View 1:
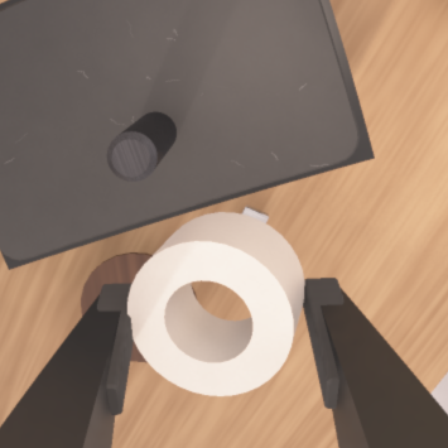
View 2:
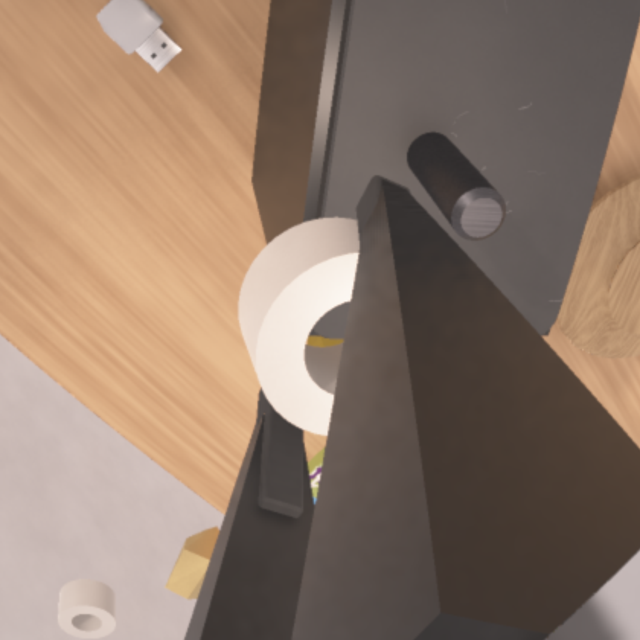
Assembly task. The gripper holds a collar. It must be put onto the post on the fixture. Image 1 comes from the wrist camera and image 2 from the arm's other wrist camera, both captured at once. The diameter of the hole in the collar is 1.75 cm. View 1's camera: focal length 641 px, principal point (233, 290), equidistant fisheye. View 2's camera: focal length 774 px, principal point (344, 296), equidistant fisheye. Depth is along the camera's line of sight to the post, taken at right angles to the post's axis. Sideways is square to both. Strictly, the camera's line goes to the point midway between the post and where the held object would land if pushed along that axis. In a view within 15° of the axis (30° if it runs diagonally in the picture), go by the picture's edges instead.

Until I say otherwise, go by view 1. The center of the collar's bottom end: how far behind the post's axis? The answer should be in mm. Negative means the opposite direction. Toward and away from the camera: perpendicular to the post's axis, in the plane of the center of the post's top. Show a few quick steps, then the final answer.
View 1: leading end at (229, 284), post at (130, 158)
View 2: leading end at (327, 303), post at (481, 217)
Let g be the gap along the axis, d the offset away from view 1's camera, and s the offset to the right in view 1
s ≈ 31.1 mm
In view 1 it looks 4.5 mm out along the axis: 0.29 g + 0.89 d - 0.36 s = 4.5
In view 2 it looks -5.4 mm out along the axis: 0.55 g - 0.83 d + 0.01 s = -5.4
Solving: g = 10.9 mm, d = 14.1 mm
Answer: 14.1
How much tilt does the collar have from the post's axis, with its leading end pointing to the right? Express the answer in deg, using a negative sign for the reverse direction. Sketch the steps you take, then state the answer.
Leading end at (229, 284)
10 mm back along its center line: (219, 303)
If it were straight, that would be at (227, 303)
The difference has a component of 7.4 px to the left
At about 4.9 px/mm, that's 7.4 / 4.9 = 1.5 mm
Its tail end leans asin(1.5 / 10) = 9° that way, so its leading end points to the right
Answer: 9
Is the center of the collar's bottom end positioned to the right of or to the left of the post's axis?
Right
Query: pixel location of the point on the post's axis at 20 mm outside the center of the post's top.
(109, 179)
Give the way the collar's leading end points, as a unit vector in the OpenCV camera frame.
[0.21, -0.39, 0.90]
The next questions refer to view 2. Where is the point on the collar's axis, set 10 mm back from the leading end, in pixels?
(342, 326)
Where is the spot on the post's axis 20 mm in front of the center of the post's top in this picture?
(520, 266)
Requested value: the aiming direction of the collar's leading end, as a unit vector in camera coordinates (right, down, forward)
[-0.27, -0.37, 0.89]
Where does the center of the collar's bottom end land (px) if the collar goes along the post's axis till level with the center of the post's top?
(317, 274)
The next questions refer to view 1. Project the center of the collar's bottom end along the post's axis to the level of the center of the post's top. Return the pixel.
(232, 266)
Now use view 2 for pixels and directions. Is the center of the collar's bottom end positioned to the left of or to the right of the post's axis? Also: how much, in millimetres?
Left, 33.4 mm
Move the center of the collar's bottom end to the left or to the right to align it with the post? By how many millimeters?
Right, 33.4 mm
